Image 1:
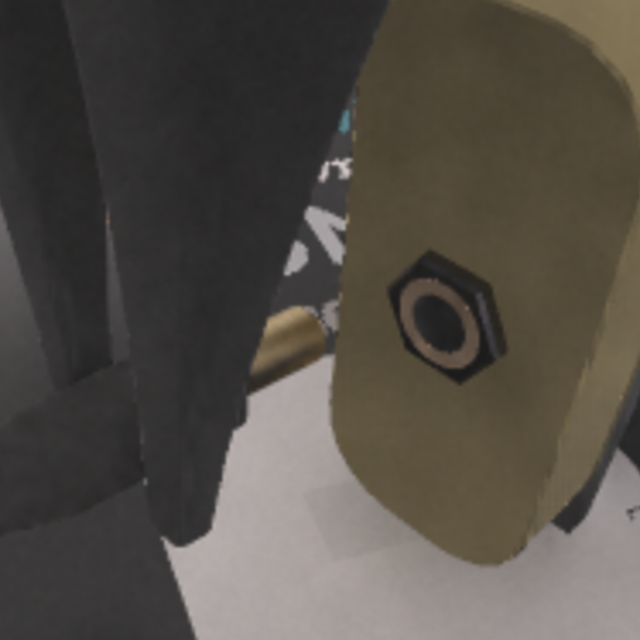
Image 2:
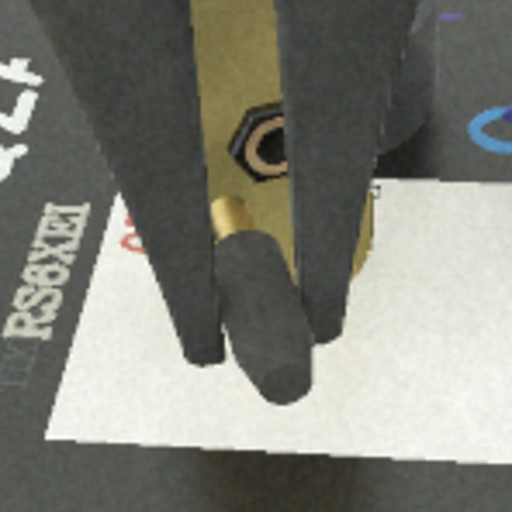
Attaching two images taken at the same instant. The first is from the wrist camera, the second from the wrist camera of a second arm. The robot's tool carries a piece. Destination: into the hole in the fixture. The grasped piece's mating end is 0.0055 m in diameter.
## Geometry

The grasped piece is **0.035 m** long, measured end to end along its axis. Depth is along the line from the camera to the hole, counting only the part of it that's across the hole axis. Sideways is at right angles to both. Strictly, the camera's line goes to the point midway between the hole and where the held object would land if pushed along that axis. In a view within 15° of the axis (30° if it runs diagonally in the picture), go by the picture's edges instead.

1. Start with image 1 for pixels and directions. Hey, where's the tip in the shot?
[311, 330]

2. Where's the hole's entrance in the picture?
[438, 324]

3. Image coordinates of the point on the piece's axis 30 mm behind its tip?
[22, 476]

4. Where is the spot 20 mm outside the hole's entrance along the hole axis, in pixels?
[284, 439]

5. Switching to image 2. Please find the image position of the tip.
[227, 209]

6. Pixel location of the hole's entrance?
[277, 145]

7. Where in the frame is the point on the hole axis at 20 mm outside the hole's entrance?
[332, 236]

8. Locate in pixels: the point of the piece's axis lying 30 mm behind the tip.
[277, 358]

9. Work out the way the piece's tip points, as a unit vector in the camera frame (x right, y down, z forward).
[-0.24, -0.68, 0.70]

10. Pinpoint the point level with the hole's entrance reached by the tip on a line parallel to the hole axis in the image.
[211, 180]

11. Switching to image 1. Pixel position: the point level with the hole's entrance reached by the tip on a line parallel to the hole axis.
[357, 299]

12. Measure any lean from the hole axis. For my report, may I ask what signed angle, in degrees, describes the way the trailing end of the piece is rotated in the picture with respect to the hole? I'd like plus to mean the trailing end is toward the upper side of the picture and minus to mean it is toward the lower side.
+7°

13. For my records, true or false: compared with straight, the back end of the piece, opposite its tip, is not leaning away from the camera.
False

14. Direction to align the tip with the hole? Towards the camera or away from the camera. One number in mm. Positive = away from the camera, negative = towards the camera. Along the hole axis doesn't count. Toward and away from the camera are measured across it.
-8

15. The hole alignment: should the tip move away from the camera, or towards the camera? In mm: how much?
Towards, 8 mm

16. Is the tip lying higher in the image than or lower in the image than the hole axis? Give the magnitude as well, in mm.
Higher, 6 mm
